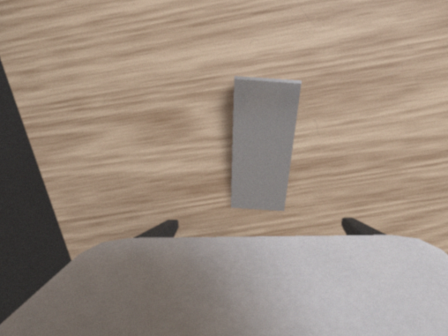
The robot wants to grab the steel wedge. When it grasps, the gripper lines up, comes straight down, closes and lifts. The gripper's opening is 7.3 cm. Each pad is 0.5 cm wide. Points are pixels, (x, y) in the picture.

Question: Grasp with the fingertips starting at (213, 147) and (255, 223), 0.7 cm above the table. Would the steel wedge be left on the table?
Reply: Yes.
